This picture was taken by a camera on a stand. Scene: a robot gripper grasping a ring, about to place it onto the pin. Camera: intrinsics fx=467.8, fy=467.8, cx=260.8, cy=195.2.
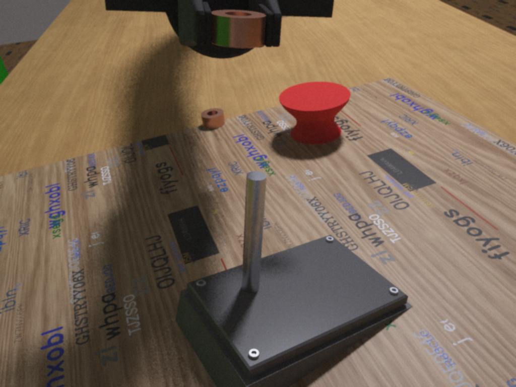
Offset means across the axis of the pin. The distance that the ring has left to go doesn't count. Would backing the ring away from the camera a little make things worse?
Yes

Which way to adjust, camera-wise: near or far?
Near.

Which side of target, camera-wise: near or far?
Far.

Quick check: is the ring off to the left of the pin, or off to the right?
It's off to the left.

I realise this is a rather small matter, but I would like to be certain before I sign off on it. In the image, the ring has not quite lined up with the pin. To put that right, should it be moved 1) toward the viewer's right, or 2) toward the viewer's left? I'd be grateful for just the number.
1
